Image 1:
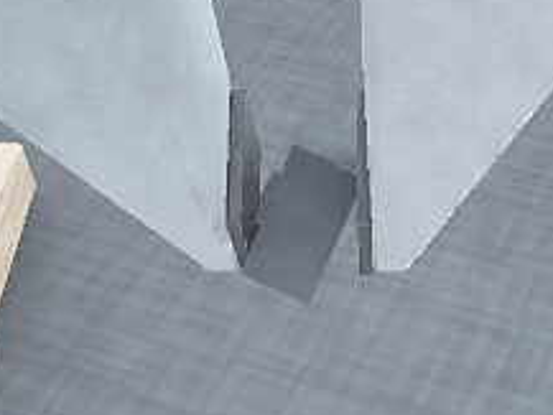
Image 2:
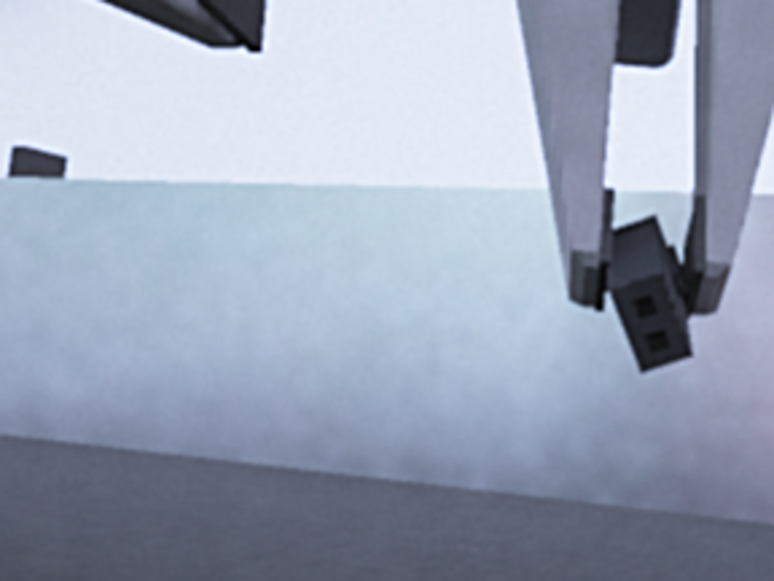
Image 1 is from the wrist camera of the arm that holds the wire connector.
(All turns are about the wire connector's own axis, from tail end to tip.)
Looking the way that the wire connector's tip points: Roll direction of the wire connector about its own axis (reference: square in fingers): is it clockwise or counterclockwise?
clockwise

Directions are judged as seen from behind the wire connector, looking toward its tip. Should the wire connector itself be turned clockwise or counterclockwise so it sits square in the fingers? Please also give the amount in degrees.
counterclockwise, 25°
